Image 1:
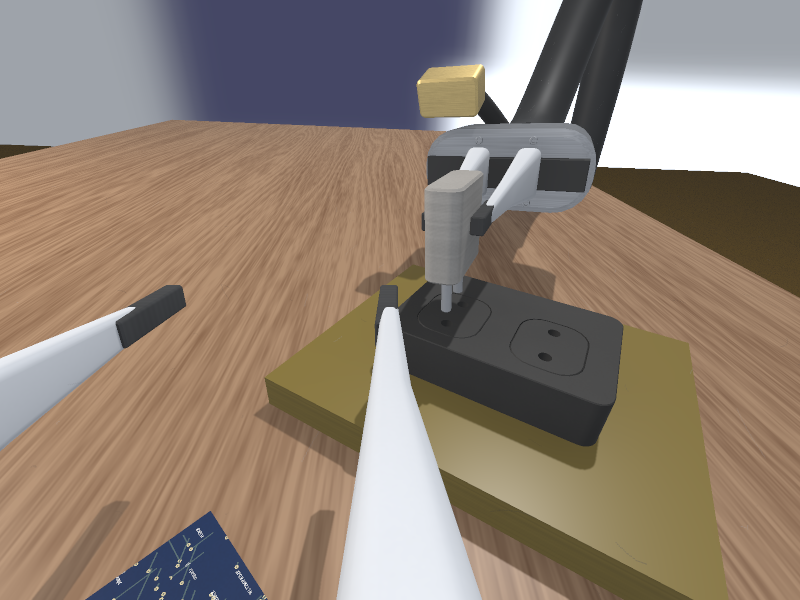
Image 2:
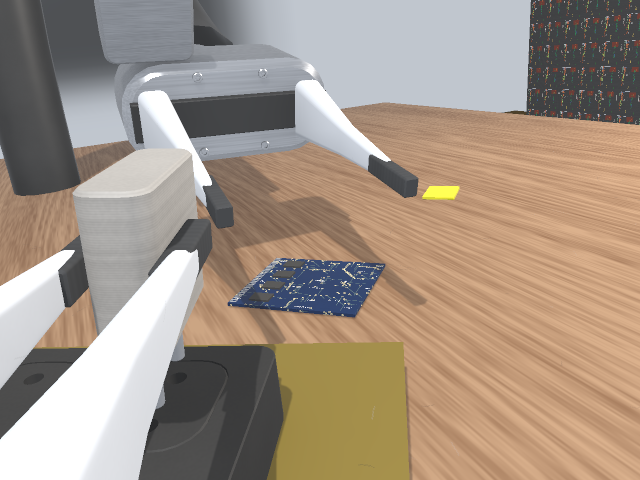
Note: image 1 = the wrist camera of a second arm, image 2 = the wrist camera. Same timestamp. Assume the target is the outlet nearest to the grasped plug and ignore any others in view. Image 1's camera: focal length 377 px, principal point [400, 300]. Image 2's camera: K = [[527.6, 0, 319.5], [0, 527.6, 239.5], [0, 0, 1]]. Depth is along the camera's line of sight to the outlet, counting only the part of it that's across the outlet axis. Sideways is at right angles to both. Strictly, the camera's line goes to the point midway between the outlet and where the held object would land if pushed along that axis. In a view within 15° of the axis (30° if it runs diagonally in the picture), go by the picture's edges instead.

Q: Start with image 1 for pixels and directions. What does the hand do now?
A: Tilt the grasped plug's back end 4.9 degrees right and 2.2 degrees toward the camera, pivoting on its lower end. Turn it 7.1 degrees clockwise, as seen from its back end. Shift the grasped plug 2.2 mm right and 0.6 mm toward the camera. Then guide it straight in.

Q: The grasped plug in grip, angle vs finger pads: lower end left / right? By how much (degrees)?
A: 0.0 degrees

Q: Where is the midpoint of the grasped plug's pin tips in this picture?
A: [452, 300]

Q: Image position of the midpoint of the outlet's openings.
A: [455, 313]

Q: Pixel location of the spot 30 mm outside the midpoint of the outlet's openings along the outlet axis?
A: [463, 253]

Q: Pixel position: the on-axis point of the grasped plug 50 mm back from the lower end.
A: [456, 188]

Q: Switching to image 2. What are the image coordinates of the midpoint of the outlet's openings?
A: [162, 400]

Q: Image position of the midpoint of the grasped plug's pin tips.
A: [166, 379]

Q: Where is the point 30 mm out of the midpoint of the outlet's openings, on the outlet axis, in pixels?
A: [138, 293]

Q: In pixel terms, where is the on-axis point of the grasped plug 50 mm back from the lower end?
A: [142, 183]

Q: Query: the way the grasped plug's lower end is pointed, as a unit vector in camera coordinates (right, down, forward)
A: [0.00, 0.93, 0.36]

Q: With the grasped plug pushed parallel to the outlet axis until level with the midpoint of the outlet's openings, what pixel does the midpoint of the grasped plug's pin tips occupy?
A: [171, 400]

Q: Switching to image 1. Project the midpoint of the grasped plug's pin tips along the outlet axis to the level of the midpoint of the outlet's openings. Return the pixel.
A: [450, 312]

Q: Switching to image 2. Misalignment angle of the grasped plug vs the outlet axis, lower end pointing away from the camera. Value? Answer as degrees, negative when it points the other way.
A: +3.1

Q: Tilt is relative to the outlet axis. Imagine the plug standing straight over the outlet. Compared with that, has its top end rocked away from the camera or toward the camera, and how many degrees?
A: Toward the camera, 3.1 degrees.
